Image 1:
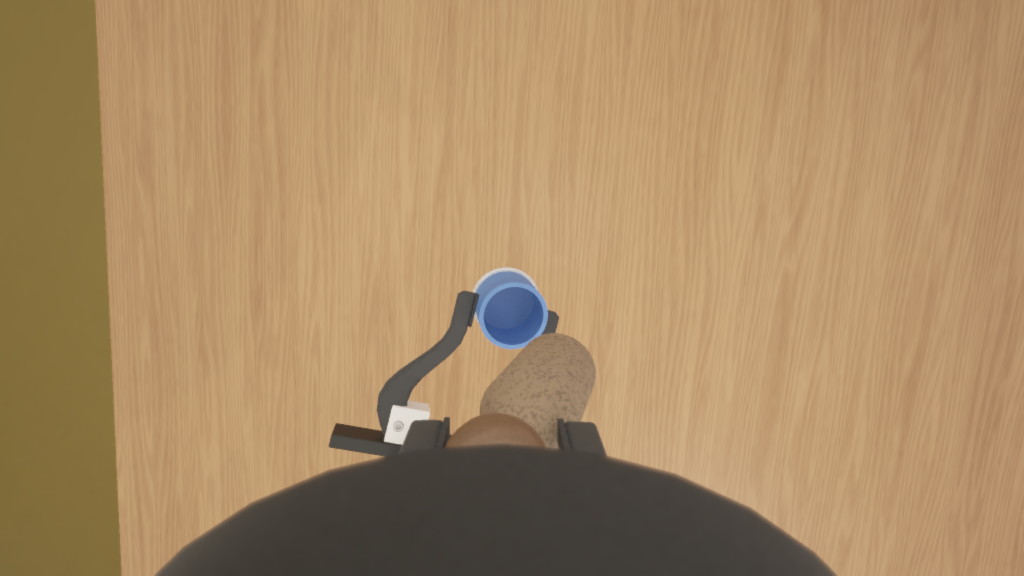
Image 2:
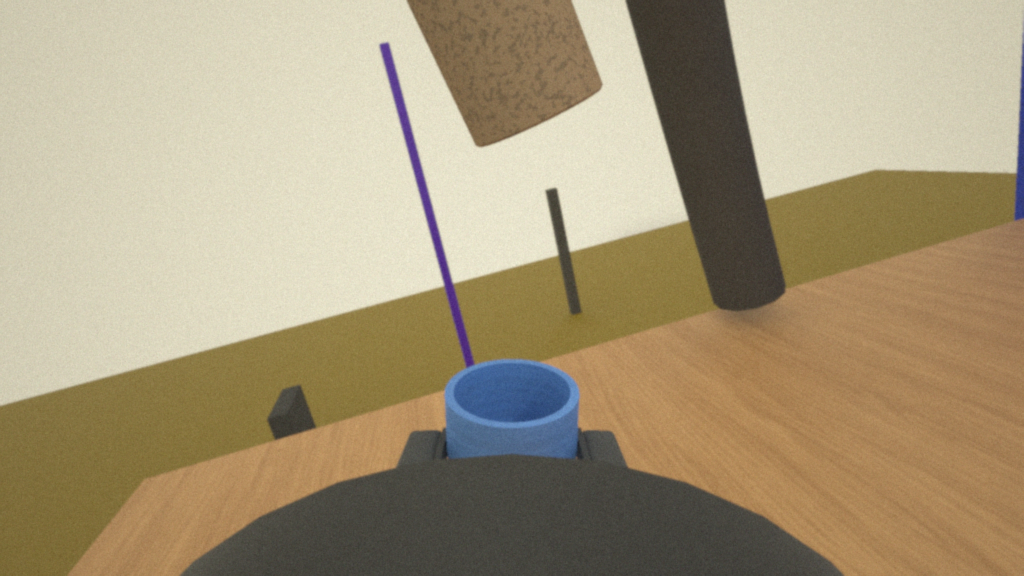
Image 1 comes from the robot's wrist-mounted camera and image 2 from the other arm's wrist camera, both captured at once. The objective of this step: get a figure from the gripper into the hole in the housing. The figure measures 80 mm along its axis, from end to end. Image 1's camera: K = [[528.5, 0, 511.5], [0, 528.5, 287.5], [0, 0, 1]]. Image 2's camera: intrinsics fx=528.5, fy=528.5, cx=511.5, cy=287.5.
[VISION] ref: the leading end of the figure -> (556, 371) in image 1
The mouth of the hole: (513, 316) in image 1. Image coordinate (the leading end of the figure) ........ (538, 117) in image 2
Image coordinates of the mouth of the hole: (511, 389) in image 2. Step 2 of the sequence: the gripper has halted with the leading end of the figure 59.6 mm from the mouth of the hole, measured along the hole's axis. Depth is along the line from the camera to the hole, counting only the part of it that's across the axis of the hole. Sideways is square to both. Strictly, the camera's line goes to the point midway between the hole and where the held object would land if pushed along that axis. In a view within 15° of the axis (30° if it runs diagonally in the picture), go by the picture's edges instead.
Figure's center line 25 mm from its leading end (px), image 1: (539, 398)
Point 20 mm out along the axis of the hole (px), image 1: (521, 330)
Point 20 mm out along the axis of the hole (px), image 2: (511, 308)
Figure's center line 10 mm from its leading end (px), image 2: (516, 66)
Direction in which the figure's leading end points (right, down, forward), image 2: [0.42, 0.84, 0.34]
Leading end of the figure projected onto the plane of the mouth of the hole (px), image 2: (534, 390)
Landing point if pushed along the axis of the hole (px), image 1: (524, 319)

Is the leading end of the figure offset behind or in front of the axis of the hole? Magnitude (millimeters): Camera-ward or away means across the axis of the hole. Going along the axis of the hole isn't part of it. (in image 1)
3.8 mm behind

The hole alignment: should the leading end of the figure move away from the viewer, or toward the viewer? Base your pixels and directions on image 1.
Toward

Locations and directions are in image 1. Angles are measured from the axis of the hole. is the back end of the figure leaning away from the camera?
no

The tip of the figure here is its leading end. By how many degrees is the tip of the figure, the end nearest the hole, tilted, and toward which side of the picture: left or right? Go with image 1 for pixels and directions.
20° to the right

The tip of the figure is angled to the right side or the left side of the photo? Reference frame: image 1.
It is angled to the right side.

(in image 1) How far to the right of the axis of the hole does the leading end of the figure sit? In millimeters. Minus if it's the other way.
3.4

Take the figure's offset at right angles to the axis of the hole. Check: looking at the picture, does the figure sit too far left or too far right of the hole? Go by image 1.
Too far right

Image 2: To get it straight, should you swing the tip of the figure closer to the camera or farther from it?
closer
